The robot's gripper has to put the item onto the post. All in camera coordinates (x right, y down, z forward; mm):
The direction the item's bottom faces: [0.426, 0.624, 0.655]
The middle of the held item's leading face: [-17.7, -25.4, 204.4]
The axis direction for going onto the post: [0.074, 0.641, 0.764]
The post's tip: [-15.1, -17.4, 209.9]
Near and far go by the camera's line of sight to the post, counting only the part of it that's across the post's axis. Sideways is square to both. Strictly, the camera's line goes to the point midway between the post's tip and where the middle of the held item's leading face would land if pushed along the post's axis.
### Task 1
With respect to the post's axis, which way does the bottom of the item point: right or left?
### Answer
right
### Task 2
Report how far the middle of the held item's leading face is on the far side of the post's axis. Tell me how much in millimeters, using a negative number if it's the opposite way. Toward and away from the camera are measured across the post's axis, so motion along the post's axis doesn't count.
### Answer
2.8
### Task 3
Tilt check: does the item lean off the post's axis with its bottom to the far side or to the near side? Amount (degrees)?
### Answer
near side, 7 deg
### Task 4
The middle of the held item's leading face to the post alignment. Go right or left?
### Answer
right
